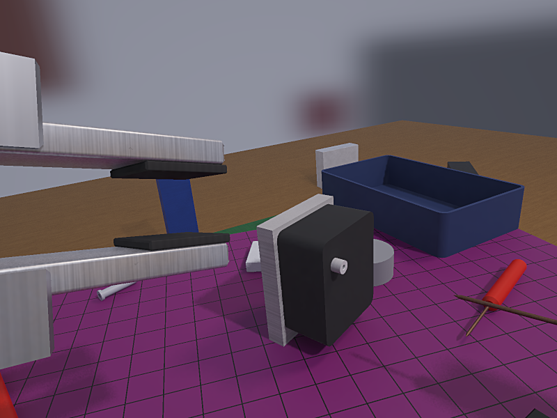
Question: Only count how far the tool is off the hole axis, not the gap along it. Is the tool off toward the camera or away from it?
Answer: away
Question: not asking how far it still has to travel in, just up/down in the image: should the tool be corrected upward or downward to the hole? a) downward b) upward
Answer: a
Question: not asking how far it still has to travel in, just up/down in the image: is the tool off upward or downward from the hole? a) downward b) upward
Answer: b
